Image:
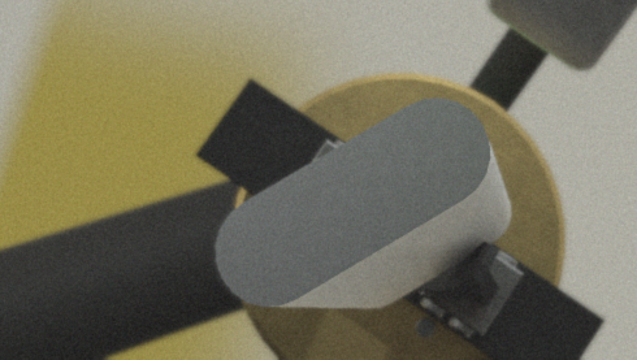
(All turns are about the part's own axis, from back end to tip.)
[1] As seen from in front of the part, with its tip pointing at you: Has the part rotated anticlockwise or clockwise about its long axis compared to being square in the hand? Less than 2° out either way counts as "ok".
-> Clockwise

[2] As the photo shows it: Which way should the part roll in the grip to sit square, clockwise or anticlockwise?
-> Anticlockwise

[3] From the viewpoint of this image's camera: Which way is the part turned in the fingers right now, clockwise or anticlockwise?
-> Clockwise

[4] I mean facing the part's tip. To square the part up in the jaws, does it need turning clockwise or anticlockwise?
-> Anticlockwise
